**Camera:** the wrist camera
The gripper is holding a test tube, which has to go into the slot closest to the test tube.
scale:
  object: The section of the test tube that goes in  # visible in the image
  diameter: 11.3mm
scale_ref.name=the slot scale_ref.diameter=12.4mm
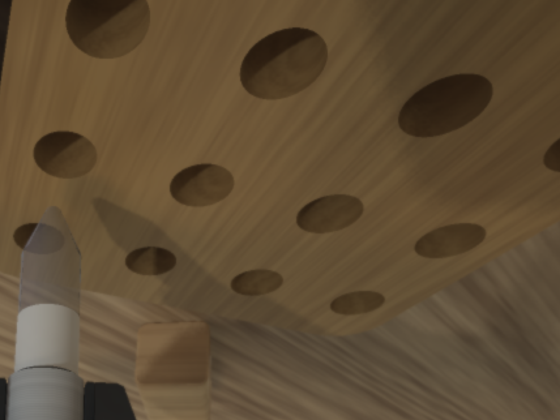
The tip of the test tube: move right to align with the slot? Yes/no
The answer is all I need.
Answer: yes
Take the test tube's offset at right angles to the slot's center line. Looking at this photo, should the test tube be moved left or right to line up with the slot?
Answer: It should be moved right.
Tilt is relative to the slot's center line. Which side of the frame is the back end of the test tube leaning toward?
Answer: Right
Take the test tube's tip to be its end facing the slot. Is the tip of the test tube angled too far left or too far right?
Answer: Too far left
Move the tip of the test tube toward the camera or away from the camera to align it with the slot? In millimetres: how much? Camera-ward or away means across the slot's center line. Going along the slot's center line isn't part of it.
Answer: toward, 2.6 mm
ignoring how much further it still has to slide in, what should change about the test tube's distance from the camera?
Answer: make it closer
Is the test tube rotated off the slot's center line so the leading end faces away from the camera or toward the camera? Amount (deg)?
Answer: away, 0.2 deg
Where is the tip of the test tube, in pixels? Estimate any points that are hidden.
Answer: (53, 210)
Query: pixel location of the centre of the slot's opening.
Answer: (65, 156)
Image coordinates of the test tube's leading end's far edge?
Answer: (52, 215)
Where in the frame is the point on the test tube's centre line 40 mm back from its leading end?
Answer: (44, 406)
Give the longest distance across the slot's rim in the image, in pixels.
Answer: 64 px
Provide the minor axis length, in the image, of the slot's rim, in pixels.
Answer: 47 px
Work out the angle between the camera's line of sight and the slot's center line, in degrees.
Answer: 48.4 deg
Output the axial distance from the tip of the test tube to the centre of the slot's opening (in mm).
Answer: 10.7 mm
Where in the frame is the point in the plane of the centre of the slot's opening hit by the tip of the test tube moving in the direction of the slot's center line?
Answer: (58, 165)
